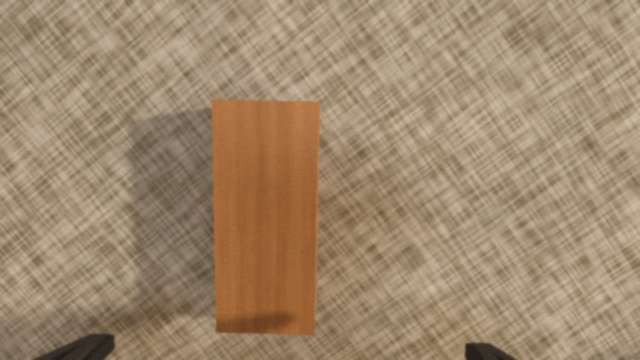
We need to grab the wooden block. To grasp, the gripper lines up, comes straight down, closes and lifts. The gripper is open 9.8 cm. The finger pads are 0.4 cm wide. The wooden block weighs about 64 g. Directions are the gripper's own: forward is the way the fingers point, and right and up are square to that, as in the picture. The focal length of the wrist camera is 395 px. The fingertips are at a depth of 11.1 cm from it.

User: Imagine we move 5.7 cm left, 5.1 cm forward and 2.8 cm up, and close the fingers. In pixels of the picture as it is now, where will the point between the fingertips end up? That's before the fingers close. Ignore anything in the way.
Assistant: (160, 208)

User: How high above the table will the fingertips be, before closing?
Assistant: 2.1 cm

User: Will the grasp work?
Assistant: No.
